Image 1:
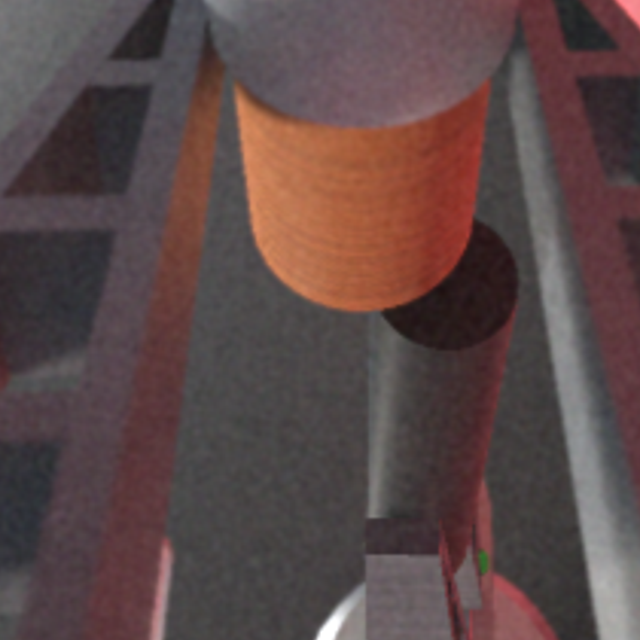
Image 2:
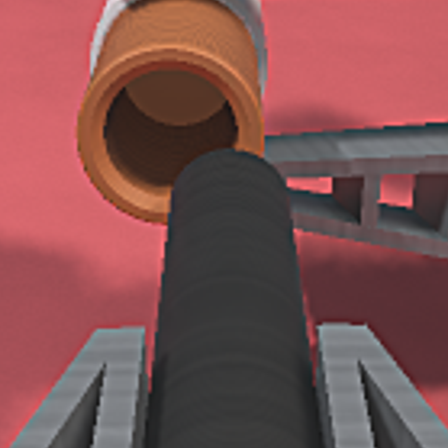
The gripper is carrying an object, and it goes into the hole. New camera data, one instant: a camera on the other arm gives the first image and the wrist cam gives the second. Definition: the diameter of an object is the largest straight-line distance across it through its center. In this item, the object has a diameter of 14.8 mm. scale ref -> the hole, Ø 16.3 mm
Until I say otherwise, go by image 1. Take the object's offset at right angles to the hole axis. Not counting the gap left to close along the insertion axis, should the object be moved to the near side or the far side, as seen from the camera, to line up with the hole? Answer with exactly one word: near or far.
far
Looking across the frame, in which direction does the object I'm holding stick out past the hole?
To the right.
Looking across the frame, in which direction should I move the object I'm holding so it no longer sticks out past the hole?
To the left.
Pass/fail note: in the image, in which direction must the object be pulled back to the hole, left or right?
Left
